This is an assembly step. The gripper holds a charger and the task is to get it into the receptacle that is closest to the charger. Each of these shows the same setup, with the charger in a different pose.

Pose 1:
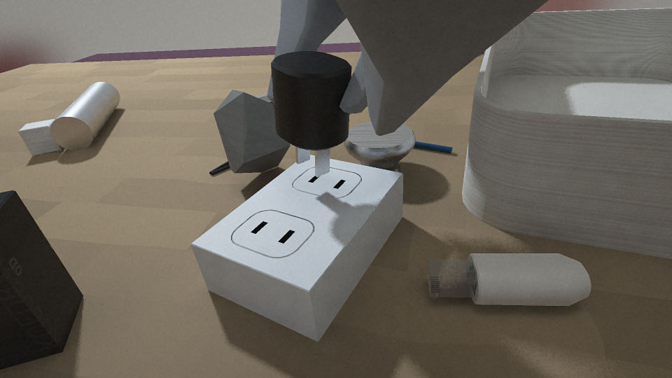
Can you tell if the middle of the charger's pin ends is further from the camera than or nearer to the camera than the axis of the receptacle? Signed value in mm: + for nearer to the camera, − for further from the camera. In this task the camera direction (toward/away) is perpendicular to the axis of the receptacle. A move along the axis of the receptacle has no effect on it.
4.5
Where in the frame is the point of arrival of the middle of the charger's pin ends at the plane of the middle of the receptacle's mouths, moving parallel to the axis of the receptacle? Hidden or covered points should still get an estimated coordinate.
(315, 188)

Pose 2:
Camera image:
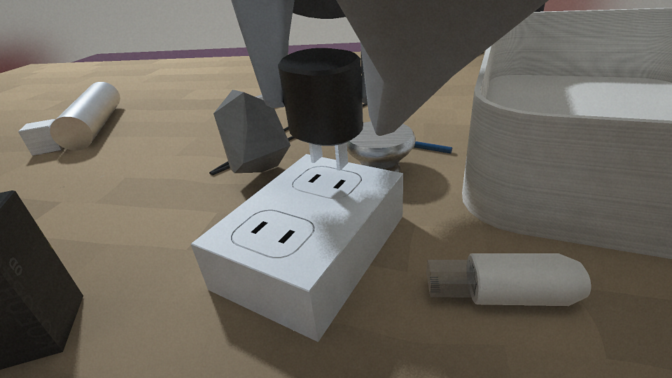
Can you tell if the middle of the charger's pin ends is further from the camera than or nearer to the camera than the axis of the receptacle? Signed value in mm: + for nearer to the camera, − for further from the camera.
3.2
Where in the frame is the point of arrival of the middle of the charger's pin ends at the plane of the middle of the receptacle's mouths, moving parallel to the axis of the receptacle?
(331, 184)

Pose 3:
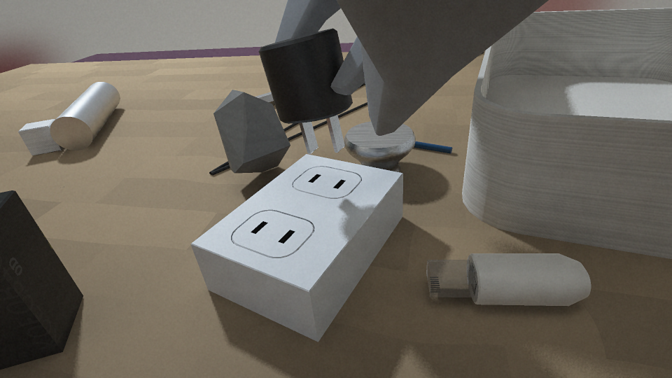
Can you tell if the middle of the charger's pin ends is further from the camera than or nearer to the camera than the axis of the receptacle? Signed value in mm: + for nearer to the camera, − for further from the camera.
4.3
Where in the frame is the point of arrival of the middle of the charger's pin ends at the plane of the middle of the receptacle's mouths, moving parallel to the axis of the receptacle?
(330, 186)

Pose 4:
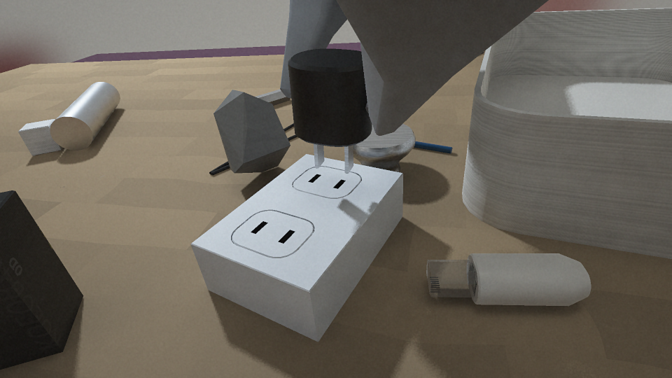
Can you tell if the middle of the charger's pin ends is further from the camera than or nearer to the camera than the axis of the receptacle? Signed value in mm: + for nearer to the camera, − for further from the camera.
8.3
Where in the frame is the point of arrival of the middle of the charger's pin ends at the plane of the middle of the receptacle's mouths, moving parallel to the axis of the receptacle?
(336, 190)

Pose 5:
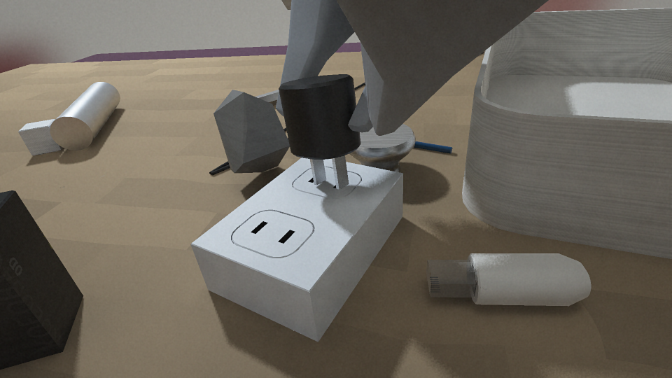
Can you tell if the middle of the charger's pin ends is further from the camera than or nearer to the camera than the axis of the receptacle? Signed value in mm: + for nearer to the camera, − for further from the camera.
5.8
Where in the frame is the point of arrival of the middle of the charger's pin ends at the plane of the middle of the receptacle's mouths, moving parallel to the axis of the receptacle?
(331, 187)
